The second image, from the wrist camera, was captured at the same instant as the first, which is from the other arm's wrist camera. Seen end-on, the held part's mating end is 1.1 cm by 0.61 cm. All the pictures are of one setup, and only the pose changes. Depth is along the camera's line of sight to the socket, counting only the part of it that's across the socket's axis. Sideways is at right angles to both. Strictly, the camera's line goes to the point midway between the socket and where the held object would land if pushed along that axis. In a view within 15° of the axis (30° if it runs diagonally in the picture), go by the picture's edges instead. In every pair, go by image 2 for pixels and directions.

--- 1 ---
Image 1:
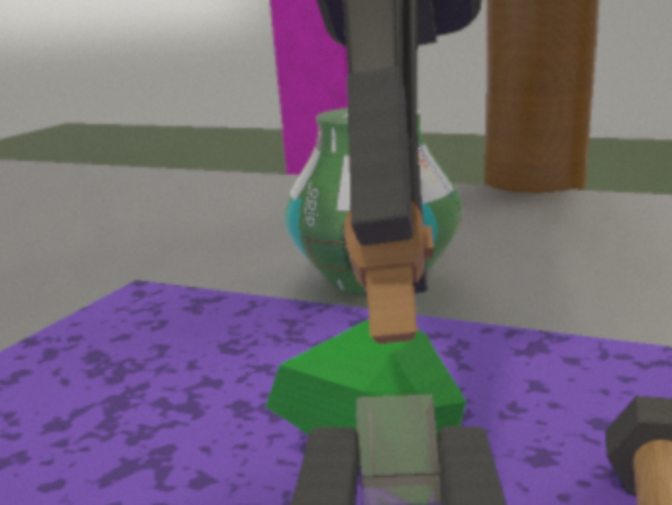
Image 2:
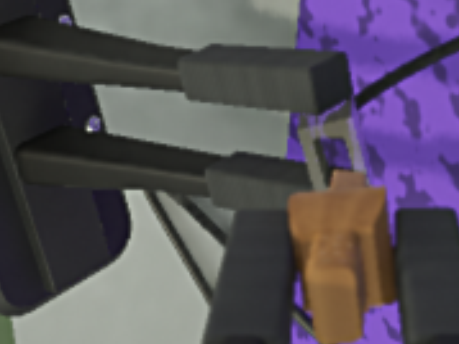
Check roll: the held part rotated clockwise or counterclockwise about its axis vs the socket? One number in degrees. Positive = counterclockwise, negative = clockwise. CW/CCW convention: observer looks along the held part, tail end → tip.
-8
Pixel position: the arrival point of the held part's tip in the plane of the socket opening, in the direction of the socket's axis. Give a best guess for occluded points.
x=352, y=165

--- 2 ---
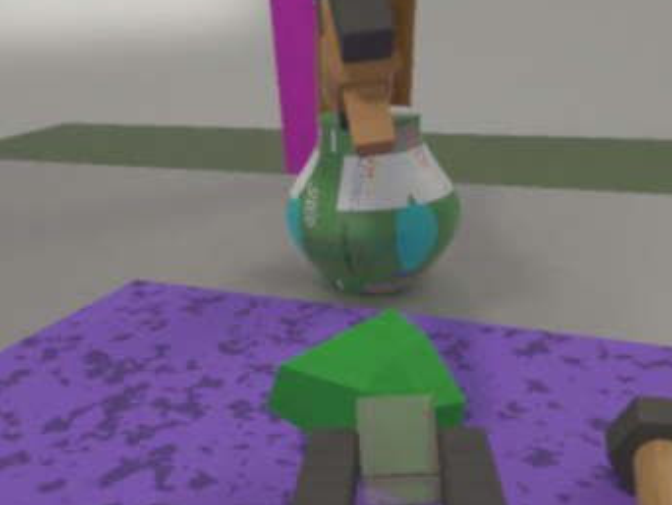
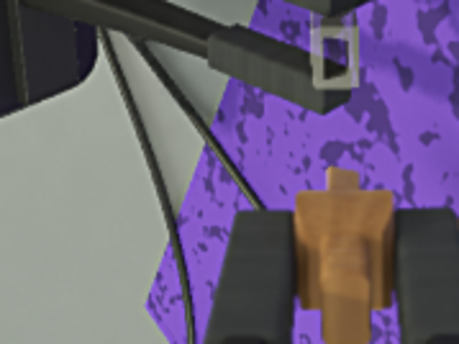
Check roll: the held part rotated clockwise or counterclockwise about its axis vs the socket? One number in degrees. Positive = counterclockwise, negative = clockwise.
0
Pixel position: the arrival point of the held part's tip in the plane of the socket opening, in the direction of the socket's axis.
x=329, y=58

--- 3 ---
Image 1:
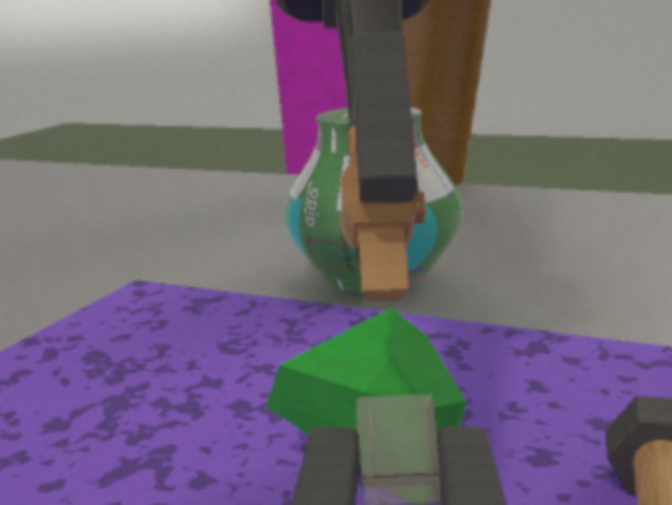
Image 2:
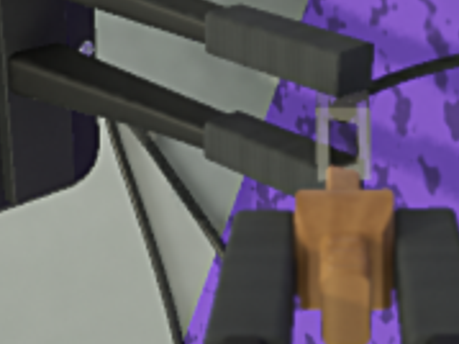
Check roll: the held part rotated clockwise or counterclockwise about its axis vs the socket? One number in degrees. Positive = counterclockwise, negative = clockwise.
0
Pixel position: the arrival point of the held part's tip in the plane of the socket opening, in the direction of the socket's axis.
x=343, y=144

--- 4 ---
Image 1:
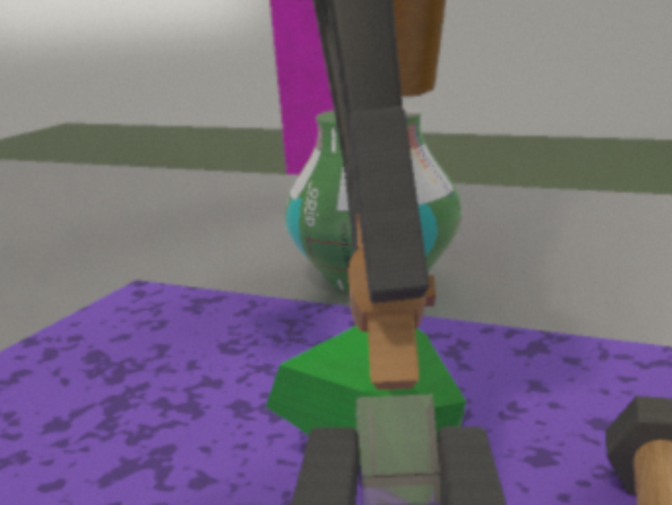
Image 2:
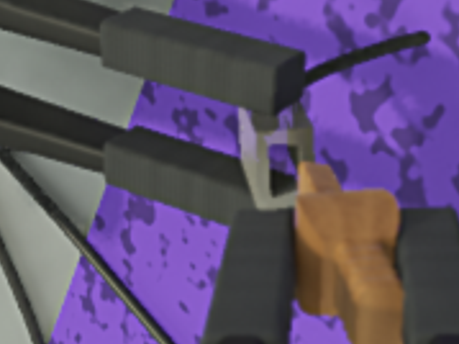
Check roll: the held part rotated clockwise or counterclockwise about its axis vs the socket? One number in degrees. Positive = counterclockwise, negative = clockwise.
-3
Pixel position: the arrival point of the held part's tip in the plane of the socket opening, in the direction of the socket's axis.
x=307, y=172

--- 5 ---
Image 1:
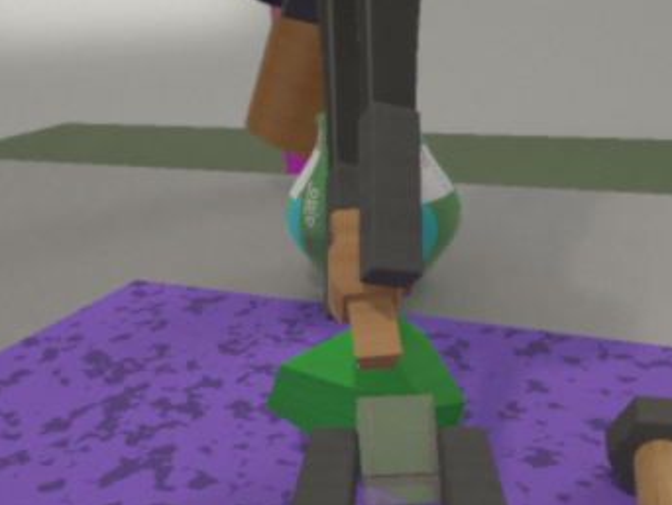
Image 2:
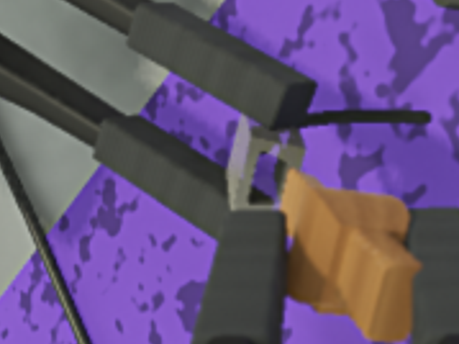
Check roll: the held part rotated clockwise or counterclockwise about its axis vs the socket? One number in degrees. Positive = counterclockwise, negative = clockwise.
1
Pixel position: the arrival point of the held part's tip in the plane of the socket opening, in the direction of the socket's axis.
x=291, y=174
